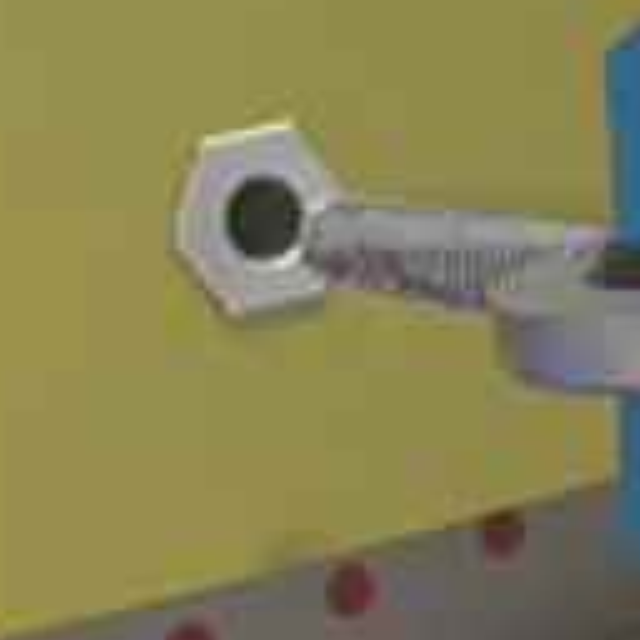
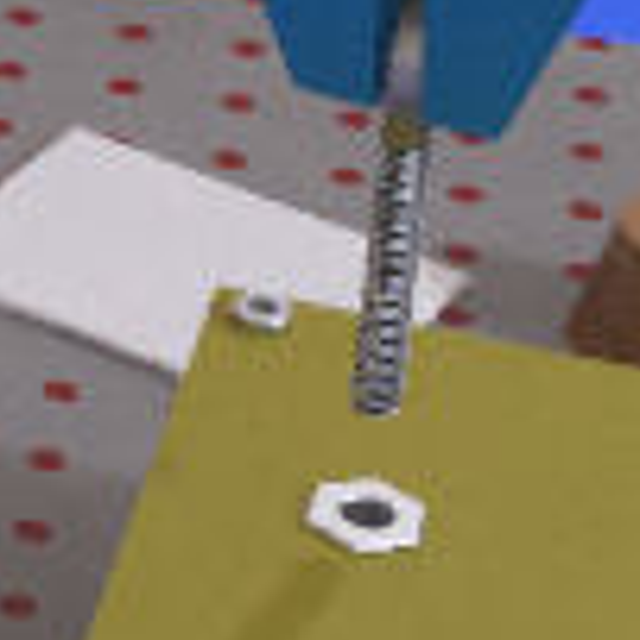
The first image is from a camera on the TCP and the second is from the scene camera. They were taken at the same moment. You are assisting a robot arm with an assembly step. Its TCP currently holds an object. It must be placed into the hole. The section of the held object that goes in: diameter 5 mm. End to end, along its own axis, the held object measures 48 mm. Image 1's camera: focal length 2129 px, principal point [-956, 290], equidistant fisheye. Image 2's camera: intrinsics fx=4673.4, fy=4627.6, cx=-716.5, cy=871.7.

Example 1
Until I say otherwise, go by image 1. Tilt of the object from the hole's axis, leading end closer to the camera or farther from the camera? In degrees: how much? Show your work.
Leading end at [334, 239]
30 mm back along its center line: [594, 280]
If it were straight, that would be at [570, 232]
The difference has a component of 23.7 px farther from the camera
At about 18.93 px/mm, that's 23.7 / 18.93 = 1.3 mm
Its back end leans asin(1.3 / 30) = 2° that way, so its leading end points closer to the camera
=> 2° closer
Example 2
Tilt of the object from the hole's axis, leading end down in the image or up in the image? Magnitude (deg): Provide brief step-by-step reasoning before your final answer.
Leading end at [334, 239]
30 mm back along its center line: [594, 280]
If it were straight, that would be at [570, 232]
The difference has a component of 49.3 px down in the image
At about 23.43 px/mm, that's 49.3 / 23.43 = 2.1 mm
Its back end leans asin(2.1 / 30) = 4° that way, so its leading end points up in the image
=> 4° up
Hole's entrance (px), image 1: [266, 219]
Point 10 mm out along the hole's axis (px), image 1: [321, 215]
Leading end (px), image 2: [375, 405]
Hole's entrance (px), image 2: [367, 511]
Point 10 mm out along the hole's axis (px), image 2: [385, 427]
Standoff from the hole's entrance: 12.0 mm
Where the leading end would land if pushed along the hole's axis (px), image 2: [353, 507]
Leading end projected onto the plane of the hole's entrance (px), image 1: [266, 241]
